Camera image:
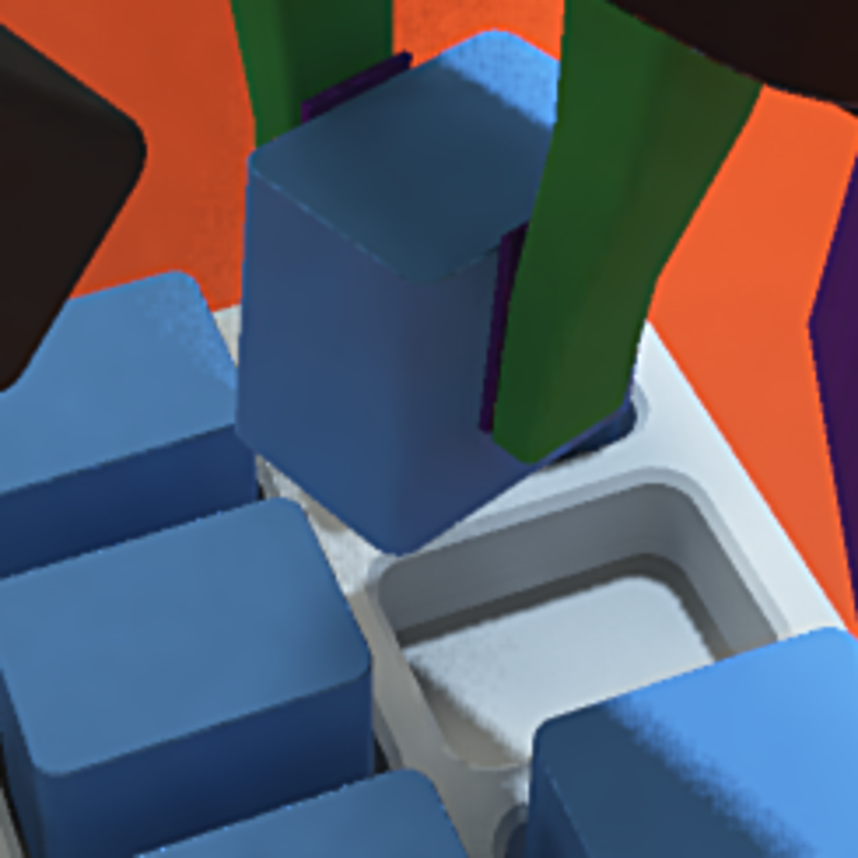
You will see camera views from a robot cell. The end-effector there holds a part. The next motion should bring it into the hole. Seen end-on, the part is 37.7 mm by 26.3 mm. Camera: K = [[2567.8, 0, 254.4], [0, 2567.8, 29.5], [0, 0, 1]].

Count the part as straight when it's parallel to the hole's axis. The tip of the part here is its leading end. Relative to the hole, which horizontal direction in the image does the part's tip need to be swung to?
Right
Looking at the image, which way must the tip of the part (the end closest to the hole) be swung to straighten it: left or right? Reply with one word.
right
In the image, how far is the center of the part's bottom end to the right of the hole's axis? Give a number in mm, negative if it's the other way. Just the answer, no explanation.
-17
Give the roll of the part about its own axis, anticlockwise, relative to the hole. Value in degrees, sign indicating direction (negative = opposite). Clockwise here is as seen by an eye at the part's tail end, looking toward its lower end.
22.2
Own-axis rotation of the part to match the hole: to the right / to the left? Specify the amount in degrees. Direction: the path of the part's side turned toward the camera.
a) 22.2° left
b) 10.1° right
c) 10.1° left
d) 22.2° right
a
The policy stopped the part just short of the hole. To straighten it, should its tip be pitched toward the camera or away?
Its tip should be pitched away from the camera.
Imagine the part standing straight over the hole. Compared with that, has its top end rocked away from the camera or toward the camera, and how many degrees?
Away from the camera, 7.0 degrees.
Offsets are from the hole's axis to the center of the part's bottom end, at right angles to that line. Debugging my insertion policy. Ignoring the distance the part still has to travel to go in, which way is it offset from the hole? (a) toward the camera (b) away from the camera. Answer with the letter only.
a
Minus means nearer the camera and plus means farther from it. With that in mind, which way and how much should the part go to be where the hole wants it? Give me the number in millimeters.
+4 mm
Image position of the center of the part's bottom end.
(434, 415)
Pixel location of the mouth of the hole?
(576, 610)
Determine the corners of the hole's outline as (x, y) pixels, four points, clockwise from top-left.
(363, 564), (677, 465), (798, 659), (464, 772)
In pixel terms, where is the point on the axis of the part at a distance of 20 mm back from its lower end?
(449, 272)
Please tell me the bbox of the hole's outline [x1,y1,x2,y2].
[363, 465, 798, 772]
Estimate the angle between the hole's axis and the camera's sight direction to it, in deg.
36.4
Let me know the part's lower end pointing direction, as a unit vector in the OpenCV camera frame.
[-0.04, 0.82, 0.57]
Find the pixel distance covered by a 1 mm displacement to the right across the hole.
8.6
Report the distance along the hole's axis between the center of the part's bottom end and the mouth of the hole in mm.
37 mm
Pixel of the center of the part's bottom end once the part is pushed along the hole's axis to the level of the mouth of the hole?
(428, 624)
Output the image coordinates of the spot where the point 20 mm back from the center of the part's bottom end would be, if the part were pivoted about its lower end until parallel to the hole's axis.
(437, 287)
